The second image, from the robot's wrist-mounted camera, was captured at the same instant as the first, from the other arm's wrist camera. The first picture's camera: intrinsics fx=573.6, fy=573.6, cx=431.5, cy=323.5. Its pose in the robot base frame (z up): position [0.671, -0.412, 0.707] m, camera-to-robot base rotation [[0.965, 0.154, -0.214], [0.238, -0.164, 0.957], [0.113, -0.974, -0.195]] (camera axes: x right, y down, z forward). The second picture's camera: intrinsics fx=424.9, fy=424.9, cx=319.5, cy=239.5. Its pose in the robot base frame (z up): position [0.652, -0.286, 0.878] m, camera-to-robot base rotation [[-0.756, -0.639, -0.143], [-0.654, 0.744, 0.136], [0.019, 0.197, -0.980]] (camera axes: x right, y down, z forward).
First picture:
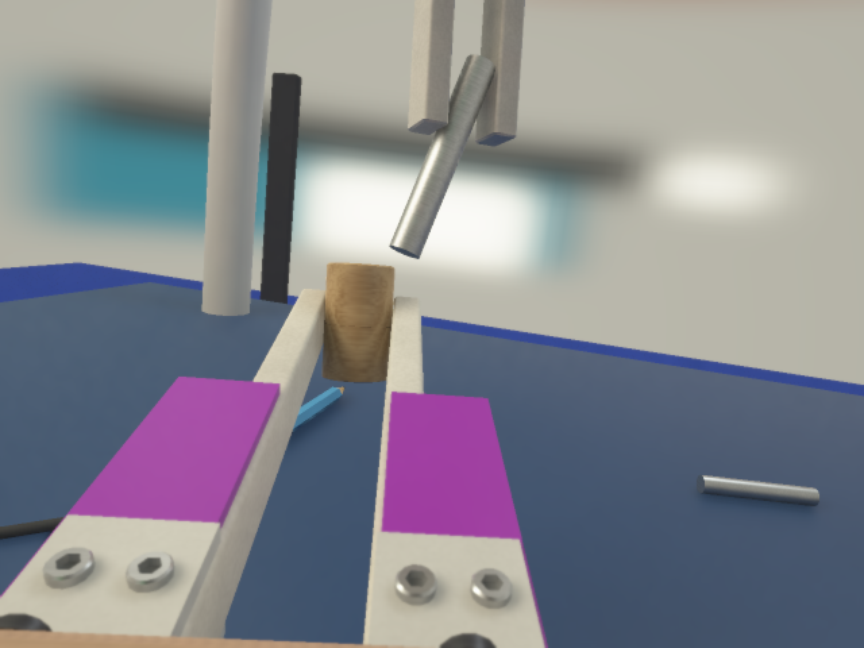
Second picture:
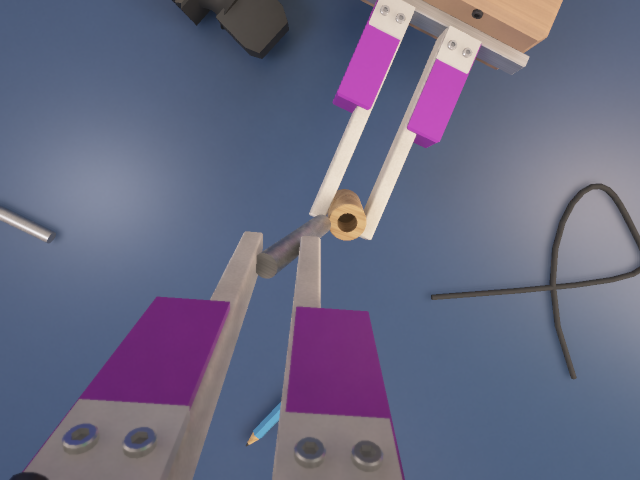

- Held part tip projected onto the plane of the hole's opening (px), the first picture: [403, 268]
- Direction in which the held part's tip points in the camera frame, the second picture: [0.33, -0.28, 0.90]
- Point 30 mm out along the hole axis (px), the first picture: [367, 145]
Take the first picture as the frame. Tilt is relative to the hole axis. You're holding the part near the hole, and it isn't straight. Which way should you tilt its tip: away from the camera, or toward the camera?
away
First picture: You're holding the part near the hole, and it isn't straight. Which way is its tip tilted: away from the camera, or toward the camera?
toward
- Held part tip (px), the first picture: [404, 252]
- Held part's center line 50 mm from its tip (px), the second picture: [271, 261]
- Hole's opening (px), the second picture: [347, 222]
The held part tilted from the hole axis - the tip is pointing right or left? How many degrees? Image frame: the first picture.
Left, 19°
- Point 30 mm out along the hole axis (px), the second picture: [352, 246]
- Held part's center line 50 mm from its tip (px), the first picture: [474, 81]
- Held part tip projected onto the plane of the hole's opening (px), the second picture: [321, 221]
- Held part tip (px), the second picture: [321, 224]
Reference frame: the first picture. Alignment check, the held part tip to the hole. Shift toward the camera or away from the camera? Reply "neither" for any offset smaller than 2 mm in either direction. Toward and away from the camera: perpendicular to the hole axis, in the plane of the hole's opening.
Toward
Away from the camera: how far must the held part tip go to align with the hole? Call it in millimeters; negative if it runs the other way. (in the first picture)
-4
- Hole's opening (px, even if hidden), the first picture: [361, 264]
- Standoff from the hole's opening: 4 mm
